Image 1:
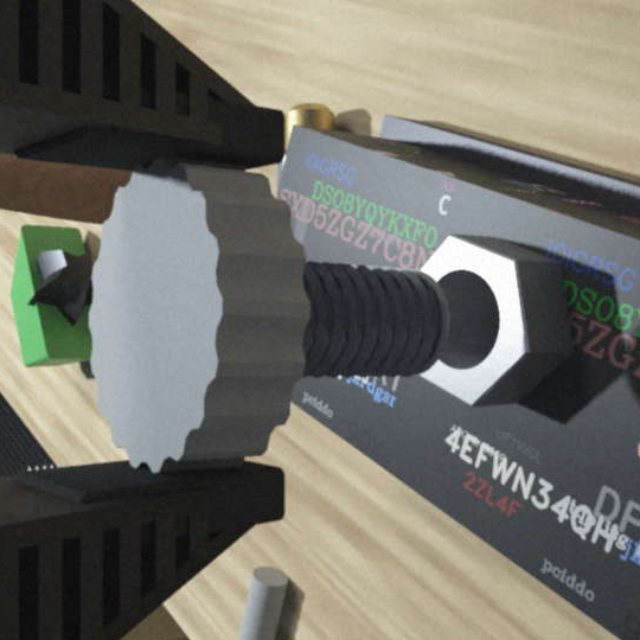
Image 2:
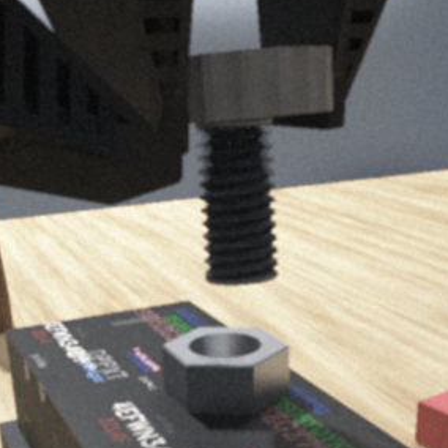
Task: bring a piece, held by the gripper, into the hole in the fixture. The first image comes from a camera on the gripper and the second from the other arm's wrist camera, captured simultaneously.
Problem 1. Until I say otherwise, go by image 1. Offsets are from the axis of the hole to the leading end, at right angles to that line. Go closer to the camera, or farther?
Farther.

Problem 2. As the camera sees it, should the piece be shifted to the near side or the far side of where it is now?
the far side

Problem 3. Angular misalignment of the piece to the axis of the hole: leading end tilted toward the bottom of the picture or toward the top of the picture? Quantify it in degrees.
down, 2°

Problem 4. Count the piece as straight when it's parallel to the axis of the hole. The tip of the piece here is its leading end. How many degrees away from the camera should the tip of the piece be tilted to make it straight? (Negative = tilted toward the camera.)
5°

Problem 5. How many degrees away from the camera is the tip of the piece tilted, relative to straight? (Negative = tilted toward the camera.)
-5°
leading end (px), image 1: (415, 322)
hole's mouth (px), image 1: (460, 319)
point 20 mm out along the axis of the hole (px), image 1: (368, 319)
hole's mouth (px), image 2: (224, 344)
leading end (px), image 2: (241, 278)
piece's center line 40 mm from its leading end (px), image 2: (230, 73)
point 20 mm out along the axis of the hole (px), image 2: (223, 256)
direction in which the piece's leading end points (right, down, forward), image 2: [0.08, 0.94, 0.33]
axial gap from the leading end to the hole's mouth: 16.2 mm
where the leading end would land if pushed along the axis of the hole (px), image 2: (242, 351)
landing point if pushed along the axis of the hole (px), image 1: (488, 322)
